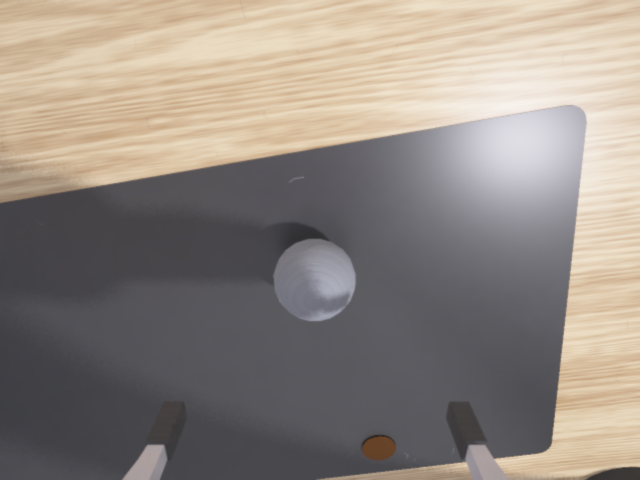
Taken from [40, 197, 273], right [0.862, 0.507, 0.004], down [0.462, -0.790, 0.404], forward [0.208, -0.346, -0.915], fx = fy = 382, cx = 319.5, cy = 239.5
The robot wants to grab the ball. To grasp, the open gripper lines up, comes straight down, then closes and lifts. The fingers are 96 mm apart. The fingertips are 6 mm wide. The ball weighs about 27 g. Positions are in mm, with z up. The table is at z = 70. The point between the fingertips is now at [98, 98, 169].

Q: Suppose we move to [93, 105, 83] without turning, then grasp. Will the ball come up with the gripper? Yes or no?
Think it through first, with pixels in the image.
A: Open fingertips: [231, 274] and [401, 275]
Their height above the table: 13 mm
Way in: clear.
The fingers overlap it by 31 mm from their tips.
Width at the pads: 43 mm
Once gripped, the pads press on it head-on.
Weight: about 27 g
Center of mass: [314, 279], 2 mm horizontally from the middle of where it's gripped
The pads can hold that.
Answer: Yes

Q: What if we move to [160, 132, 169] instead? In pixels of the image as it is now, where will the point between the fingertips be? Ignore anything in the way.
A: [508, 413]

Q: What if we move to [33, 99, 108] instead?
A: [201, 255]

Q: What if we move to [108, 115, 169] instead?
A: [366, 389]

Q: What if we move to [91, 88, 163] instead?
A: [287, 406]
